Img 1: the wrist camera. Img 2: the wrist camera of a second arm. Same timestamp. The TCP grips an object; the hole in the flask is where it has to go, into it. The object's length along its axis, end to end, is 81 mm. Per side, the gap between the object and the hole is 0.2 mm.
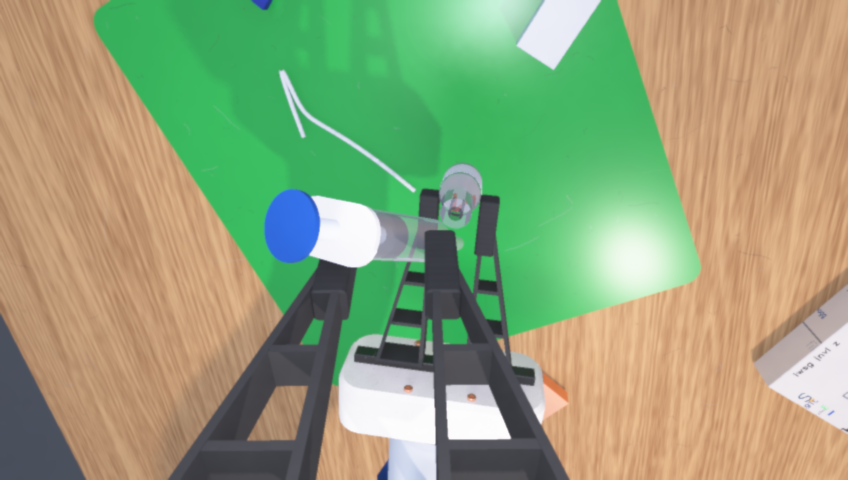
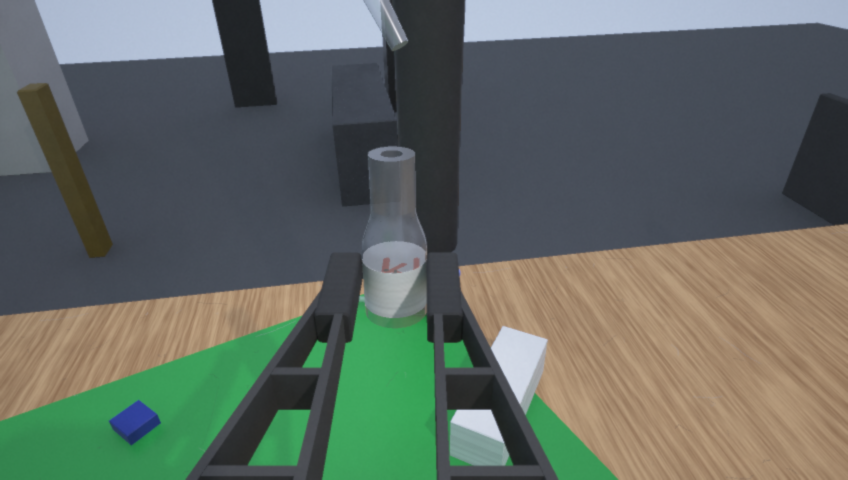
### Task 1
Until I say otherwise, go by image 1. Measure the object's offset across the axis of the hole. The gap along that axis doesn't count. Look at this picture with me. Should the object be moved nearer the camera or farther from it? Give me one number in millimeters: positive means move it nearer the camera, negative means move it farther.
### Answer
+1.5 mm
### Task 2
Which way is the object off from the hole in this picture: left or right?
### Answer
right
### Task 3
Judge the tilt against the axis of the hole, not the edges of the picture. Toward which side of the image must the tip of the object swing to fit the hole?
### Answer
Left
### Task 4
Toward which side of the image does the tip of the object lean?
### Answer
Right
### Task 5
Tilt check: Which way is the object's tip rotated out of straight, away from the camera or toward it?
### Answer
The tip is rotated 19° away from the camera.
